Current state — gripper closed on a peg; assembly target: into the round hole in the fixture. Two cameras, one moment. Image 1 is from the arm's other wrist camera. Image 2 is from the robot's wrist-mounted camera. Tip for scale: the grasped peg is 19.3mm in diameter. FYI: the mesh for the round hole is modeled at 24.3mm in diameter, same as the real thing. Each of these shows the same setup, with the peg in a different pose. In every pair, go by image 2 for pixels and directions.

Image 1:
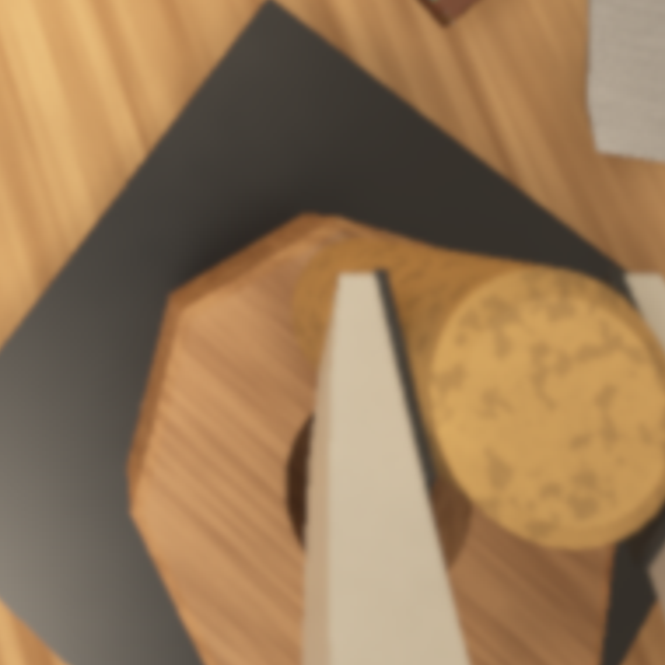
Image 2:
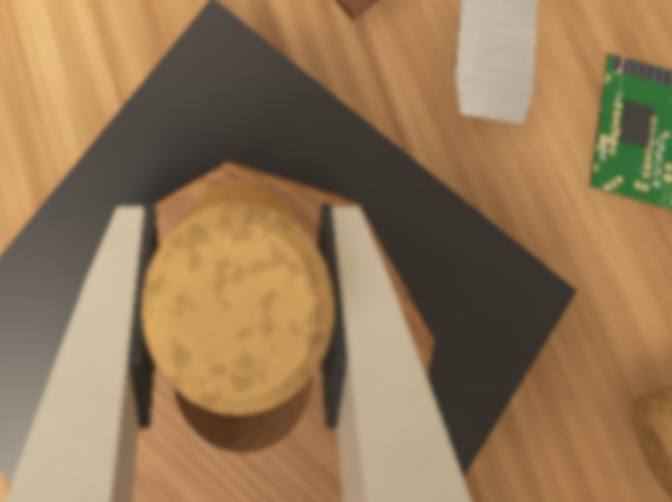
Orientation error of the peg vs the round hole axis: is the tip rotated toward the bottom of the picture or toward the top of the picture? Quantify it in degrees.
0°
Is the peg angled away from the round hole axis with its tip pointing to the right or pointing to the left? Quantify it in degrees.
0°
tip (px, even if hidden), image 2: (238, 236)

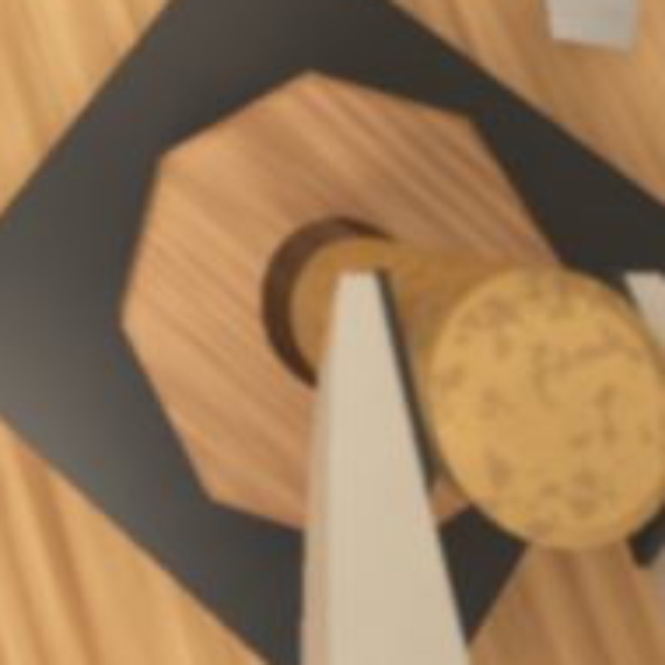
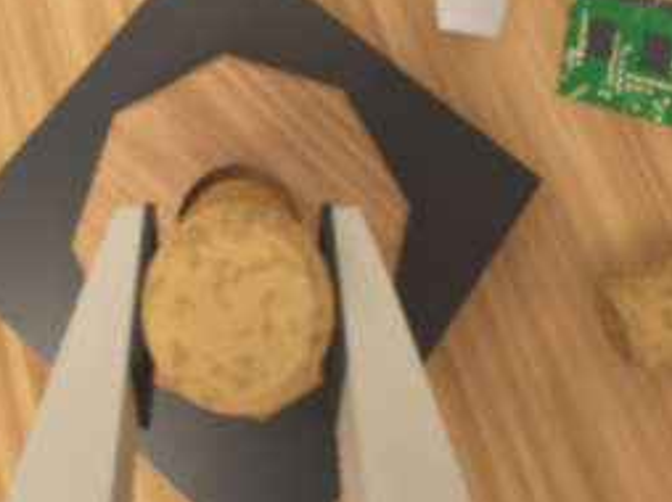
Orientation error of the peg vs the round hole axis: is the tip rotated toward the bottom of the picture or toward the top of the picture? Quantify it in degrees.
0°
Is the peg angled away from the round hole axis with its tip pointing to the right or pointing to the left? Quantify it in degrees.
0°
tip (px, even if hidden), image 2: (238, 236)
